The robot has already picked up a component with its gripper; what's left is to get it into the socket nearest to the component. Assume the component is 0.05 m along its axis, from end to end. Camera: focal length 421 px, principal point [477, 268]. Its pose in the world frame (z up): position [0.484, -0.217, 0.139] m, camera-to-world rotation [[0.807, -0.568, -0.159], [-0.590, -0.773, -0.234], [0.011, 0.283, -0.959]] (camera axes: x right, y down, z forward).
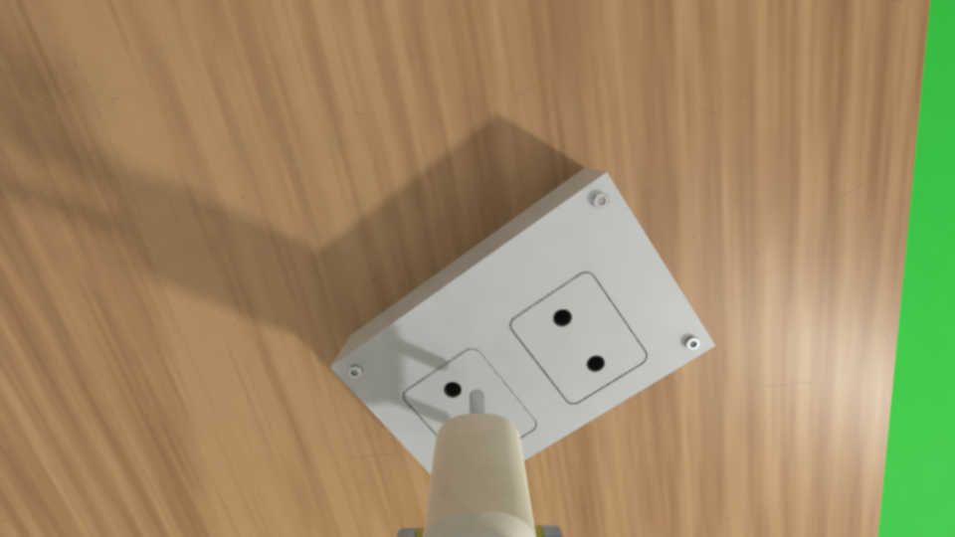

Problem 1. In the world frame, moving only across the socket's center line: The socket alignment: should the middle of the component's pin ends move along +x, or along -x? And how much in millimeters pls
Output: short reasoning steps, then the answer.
Move right ≈ -2.1 mm, along [0.81, -0.59, 0.00]
Move farther from the camera ≈ 1.6 mm, along [-0.59, -0.81, 0.00]
x: -2.1 × 0.81 + 1.6 × -0.59 = -2.6 mm
Final answer: -x, 2.6 mm

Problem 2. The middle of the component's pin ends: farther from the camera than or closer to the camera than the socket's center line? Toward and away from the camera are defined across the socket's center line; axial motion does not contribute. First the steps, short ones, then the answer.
Tip at [477, 422], socket at [470, 410]
Gap along the axis ≈ 8.1 mm
Pushed straight in, it lands at [477, 406]
Its miss has a component of 4.3 px closer to the camera
Scale that way ≈ 2.71 px/mm
Offset = 4.3 / 2.71 = 1.6 mm
Final answer: Closer

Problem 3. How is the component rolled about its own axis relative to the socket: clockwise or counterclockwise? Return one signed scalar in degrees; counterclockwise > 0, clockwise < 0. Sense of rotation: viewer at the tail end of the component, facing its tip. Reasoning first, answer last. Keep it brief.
Across its tip, its midline runs from [470, 422] to [484, 422]
Matched to the socket, that would run from [471, 426] to [483, 418]
So it's rolled about 35° clockwise
Final answer: -35

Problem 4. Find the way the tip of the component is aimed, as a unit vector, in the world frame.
[0.00, 0.00, -1.00]
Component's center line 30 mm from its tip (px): [478, 504]
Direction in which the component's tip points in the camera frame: [-0.01, -0.28, 0.96]
